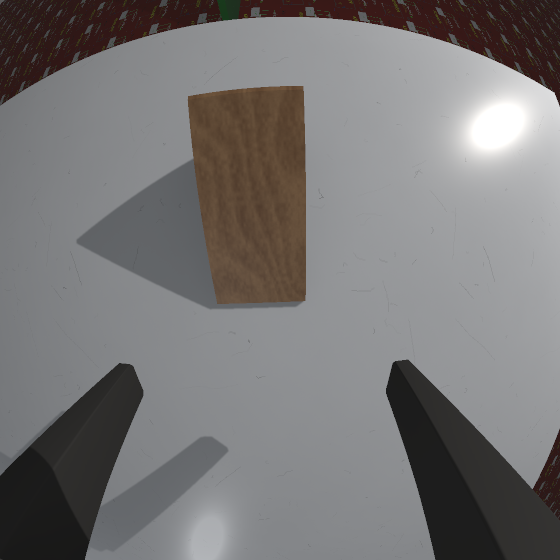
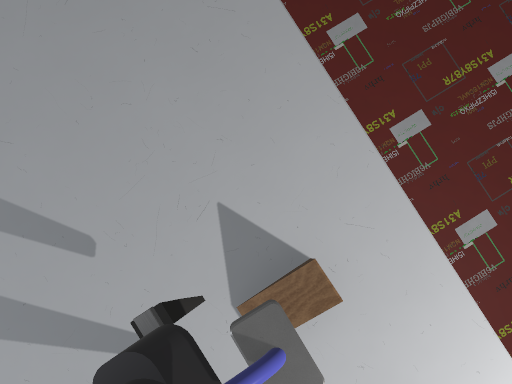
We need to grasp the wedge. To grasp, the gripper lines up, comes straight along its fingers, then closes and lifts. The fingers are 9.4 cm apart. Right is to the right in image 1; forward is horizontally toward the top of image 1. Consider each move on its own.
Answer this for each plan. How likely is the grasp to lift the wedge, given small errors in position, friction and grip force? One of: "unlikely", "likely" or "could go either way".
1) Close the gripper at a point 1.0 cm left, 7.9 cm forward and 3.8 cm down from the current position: likely
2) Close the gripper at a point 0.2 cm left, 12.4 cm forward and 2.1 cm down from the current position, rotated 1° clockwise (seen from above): likely
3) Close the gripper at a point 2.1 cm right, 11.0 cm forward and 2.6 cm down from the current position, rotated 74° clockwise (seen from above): unlikely
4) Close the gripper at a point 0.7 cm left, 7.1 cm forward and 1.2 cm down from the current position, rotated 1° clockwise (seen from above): unlikely
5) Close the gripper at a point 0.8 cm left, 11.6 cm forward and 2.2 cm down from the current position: likely
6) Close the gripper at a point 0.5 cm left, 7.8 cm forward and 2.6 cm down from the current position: likely
